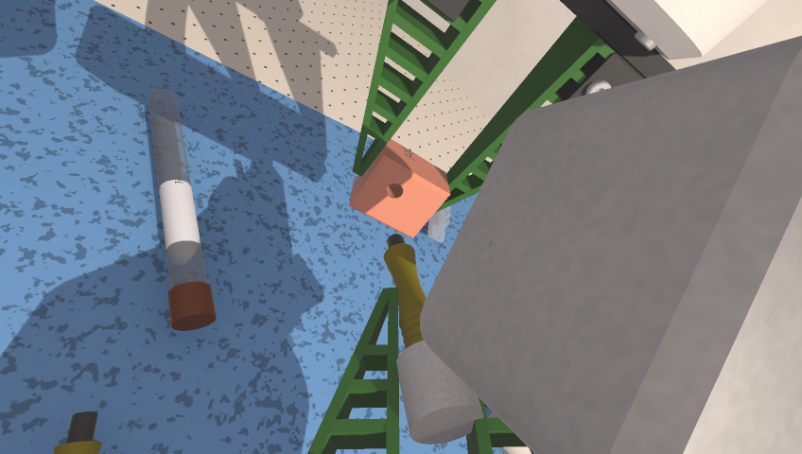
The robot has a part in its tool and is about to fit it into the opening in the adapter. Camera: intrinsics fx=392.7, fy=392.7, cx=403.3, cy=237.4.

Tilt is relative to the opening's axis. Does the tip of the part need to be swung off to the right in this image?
Yes.
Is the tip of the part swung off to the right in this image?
No.
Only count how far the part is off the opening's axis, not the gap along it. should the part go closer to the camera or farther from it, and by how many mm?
closer to the camera, 5.5 mm
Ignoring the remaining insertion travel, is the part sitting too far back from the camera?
Yes.
